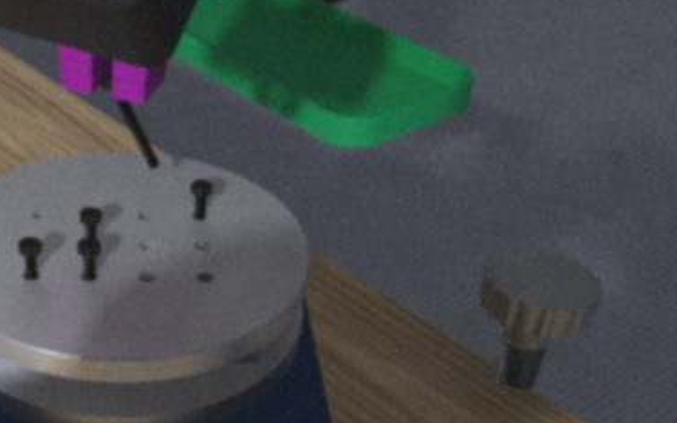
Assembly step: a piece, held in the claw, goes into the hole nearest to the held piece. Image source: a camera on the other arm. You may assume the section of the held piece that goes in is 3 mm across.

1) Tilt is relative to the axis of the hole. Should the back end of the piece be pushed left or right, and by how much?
Right, 27°
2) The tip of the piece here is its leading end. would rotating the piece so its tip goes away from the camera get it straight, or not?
yes
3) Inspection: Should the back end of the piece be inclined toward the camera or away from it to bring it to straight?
The back end should be inclined 7° toward the camera.
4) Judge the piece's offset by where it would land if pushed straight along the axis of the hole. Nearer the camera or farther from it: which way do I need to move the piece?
Nearer the camera.
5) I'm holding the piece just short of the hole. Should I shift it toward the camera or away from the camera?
I should shift it toward the camera.
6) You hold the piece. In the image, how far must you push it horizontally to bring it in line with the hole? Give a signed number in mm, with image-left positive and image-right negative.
+2 mm
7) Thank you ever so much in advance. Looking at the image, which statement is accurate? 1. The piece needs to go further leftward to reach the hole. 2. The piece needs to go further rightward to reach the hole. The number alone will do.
1
